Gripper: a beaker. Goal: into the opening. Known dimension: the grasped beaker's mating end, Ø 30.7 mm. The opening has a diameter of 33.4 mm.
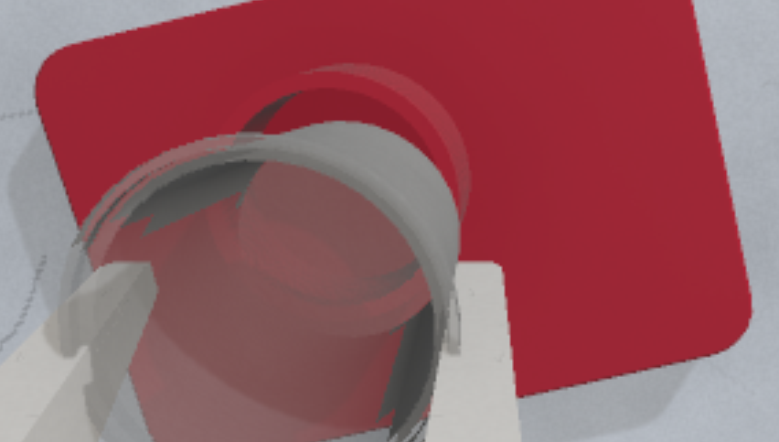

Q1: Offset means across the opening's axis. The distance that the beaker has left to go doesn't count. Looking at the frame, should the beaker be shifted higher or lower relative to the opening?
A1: Higher
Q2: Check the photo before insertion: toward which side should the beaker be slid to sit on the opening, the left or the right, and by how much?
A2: The left, 5 mm
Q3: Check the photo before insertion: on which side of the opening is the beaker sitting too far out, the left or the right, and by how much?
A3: The right, 5 mm
